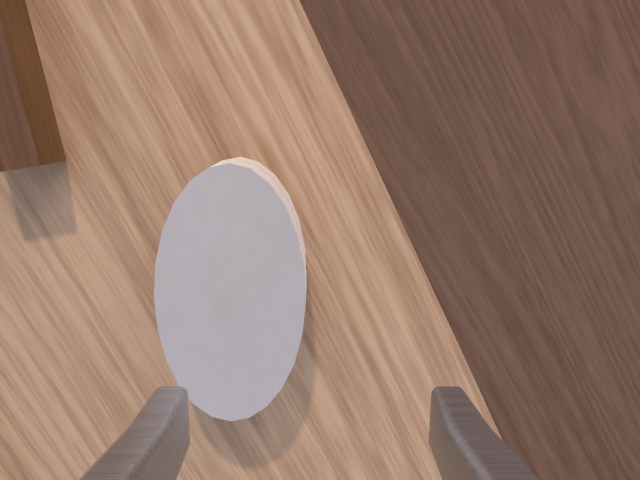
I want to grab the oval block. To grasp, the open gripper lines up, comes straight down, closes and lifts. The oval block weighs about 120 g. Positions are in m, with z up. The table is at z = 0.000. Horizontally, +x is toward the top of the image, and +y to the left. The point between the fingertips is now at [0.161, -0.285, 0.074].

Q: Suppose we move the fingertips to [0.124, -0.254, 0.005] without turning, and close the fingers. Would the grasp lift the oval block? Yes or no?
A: No
